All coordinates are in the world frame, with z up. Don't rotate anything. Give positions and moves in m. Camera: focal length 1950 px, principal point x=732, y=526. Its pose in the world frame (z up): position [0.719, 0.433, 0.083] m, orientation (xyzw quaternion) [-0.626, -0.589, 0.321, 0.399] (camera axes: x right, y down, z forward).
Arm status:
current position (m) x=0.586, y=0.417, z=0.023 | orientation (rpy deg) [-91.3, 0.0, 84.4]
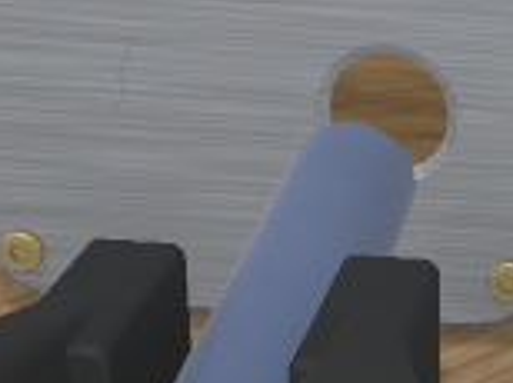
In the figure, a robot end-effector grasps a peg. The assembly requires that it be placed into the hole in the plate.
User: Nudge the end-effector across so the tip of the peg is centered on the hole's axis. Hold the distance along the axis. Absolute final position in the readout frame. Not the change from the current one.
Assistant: x=0.586, y=0.417, z=0.023
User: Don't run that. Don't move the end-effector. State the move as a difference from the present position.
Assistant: x=0.000, y=0.000, z=0.000
